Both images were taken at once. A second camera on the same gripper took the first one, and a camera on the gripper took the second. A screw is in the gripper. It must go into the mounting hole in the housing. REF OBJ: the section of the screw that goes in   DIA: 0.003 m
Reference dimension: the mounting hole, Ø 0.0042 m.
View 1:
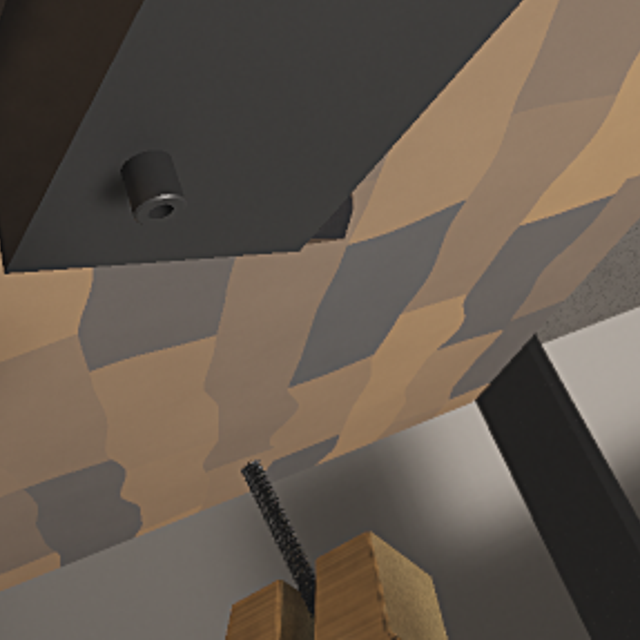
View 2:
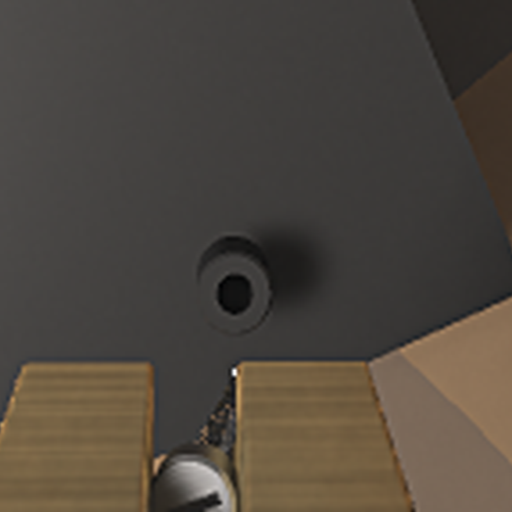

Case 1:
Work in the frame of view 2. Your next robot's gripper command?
Tilt the screw's back end 10.4 degrees right, pivoting on its tip. Shift the screw 3 mm toward the bottom of the picture. Then push it straight in.
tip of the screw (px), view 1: [249, 465]
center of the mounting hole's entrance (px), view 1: [160, 211]
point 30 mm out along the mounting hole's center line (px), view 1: [215, 388]
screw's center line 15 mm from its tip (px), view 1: [302, 573]
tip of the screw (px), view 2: [251, 380]
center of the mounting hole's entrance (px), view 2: [235, 294]
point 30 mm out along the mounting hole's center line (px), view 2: [244, 374]
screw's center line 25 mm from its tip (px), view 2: [194, 500]
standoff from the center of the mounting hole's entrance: 41 mm
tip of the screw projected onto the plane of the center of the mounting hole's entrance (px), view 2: [236, 269]
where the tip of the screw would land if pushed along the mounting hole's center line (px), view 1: [171, 215]
